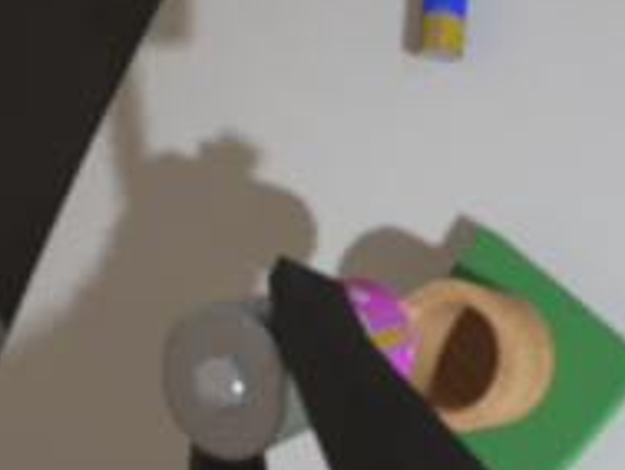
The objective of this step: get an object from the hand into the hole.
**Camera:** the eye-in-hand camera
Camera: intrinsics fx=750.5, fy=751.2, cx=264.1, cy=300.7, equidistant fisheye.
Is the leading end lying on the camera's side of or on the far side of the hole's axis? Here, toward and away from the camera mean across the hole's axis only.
Far side

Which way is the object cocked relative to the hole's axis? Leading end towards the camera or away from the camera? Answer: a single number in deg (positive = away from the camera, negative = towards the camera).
7

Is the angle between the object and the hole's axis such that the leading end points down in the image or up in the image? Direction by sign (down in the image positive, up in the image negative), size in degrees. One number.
-11

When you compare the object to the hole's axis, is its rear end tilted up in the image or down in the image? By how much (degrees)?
Down, 11°
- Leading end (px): [358, 338]
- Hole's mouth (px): [445, 355]
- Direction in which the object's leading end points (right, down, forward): [0.57, -0.11, 0.81]
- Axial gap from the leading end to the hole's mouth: 36.7 mm
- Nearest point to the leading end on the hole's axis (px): [382, 351]
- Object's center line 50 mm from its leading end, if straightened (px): [231, 327]
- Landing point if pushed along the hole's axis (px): [424, 344]
